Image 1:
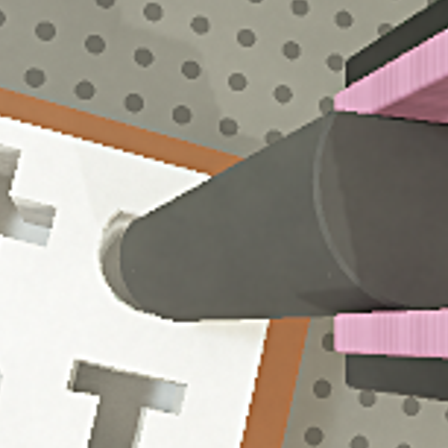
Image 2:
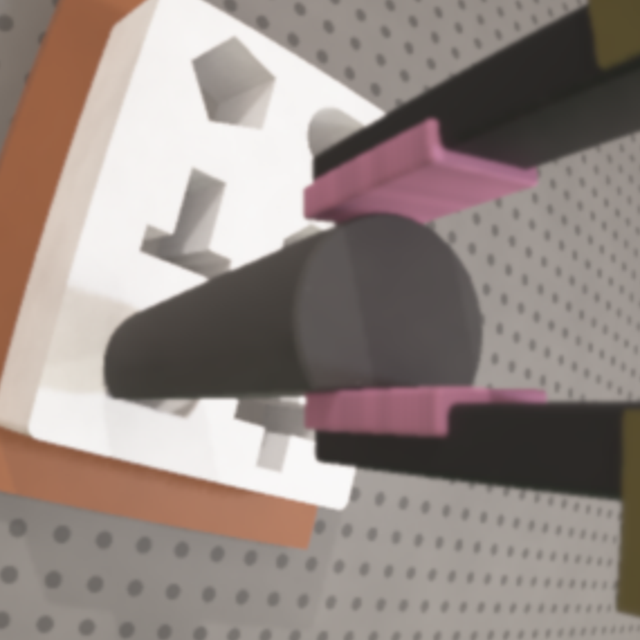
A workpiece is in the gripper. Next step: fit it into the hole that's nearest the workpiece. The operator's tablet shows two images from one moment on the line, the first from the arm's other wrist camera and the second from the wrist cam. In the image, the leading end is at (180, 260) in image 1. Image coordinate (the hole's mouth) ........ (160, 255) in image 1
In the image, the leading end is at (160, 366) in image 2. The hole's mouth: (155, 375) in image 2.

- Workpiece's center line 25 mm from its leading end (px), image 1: (205, 253)
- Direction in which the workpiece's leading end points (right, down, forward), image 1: [-0.39, 0.00, 0.92]
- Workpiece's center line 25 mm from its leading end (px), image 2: (184, 361)
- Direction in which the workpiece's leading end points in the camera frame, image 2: [-0.39, 0.00, 0.92]
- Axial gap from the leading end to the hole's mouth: 13.1 mm
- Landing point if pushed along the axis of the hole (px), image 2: (142, 365)
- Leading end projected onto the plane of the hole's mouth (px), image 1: (176, 266)
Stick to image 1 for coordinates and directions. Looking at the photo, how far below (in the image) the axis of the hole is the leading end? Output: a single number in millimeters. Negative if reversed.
3.4
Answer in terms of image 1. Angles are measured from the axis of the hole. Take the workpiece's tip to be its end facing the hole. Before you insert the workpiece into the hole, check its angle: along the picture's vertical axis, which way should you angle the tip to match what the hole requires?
Down
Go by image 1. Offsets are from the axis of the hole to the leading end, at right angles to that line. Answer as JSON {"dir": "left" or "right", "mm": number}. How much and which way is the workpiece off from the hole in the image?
{"dir": "right", "mm": 5.5}
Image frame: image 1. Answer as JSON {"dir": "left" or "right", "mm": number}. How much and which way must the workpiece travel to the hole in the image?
{"dir": "left", "mm": 5.5}
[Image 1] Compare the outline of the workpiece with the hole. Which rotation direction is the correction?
Clockwise
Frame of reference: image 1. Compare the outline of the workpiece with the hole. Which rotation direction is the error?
Counterclockwise
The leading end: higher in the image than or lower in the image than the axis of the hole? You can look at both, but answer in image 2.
Higher
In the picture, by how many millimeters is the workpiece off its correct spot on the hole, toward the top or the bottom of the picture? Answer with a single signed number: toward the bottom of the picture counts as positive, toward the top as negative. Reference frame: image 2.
-3.3 mm
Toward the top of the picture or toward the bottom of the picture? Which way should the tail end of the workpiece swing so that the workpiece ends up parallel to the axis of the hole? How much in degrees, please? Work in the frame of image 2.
4 degrees down
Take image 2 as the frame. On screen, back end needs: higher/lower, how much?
Lower, 4°
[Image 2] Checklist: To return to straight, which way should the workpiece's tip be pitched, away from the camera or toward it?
The tip should be pitched 12° toward the camera.
